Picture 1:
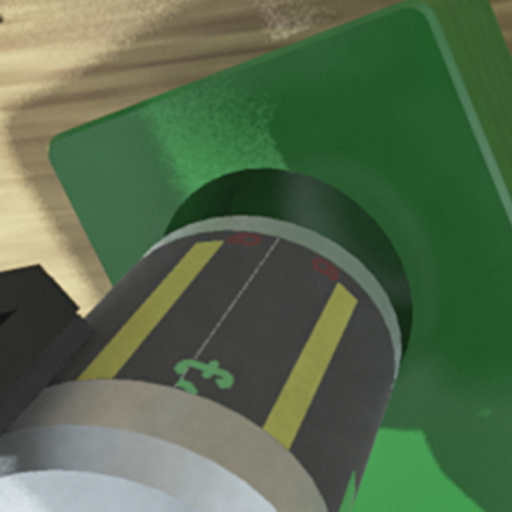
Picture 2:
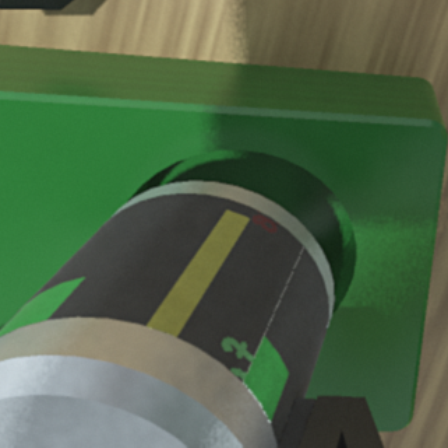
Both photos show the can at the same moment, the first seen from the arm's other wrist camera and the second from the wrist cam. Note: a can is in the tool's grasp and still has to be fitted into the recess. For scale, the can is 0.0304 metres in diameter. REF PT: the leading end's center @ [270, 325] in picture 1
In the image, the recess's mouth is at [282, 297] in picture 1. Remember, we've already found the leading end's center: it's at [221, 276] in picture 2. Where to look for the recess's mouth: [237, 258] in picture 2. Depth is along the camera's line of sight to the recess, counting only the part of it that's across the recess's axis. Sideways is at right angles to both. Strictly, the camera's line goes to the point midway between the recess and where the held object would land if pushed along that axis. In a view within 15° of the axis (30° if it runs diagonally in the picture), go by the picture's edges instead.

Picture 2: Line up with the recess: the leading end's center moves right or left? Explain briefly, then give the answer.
Leading end at [221, 276], recess at [237, 258]
Gap along the axis ≈ 4.0 mm
Pushed straight in, it lands at [227, 259]
Its miss has a component of 9.7 px left
Scale that way ≈ 7.62 px/mm
Offset = 9.7 / 7.62 = 1.3 mm
Answer: right
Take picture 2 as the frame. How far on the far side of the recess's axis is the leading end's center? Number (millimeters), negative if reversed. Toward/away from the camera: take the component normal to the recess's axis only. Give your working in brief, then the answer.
Picture 2: leading end at [221, 276], recess at [237, 258]
Picture 1: leading end at [270, 325], recess at [282, 297]
Let g be the gap along the axis, d the offset away from picture 2's camera, and s the offset to the right in picture 2
s ≈ -1.3 mm
In picture 2 it looks 2.6 mm out along the axis: 0.54 g + 0.84 d + 0.01 s = 2.6
In picture 1 it looks 2.9 mm out along the axis: 0.65 g - 0.6 d - 0.46 s = 2.9
Solving: g = 4.0 mm, d = 0.5 mm
Answer: 0.5
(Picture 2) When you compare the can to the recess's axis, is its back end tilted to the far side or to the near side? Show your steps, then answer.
Leading end at [221, 276]
20 mm back along its center line: [146, 400]
If it were straight, that would be at [180, 389]
The difference has a component of 20.1 px to the far side
At about 8.34 px/mm, that's 20.1 / 8.34 = 2.4 mm
Its back end leans asin(2.4 / 20) = 7° that way, so its leading end points to the near side
Answer: far side
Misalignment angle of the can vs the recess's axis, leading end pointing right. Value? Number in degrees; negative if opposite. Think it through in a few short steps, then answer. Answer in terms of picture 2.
Leading end at [221, 276]
20 mm back along its center line: [146, 400]
If it were straight, that would be at [180, 389]
The difference has a component of 29.7 px left
At about 10.32 px/mm, that's 29.7 / 10.32 = 2.9 mm
Its back end leans asin(2.9 / 20) = 8° that way, so its leading end points right
Answer: 8
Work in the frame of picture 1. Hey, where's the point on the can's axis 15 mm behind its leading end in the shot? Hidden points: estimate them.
[207, 428]
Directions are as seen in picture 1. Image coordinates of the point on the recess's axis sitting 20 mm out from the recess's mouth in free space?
[169, 404]
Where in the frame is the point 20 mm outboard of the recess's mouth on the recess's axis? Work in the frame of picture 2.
[204, 360]
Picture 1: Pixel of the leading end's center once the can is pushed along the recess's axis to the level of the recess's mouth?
[288, 306]
